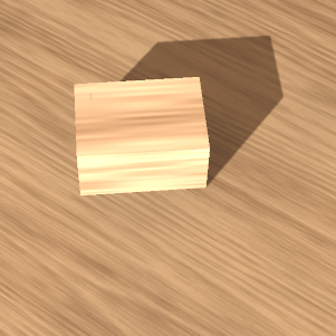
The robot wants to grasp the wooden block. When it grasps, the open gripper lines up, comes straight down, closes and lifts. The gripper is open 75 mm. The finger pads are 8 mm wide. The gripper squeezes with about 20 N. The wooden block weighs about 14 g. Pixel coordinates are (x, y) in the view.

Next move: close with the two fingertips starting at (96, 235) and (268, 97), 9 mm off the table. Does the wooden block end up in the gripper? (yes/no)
no
